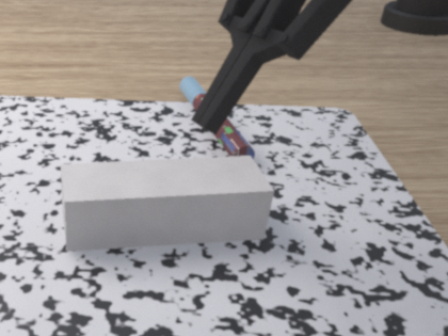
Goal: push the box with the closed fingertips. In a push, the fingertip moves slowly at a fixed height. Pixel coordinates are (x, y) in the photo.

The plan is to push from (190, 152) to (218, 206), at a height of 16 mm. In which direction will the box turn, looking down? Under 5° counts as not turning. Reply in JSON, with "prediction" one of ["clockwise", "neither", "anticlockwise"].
{"prediction": "clockwise"}
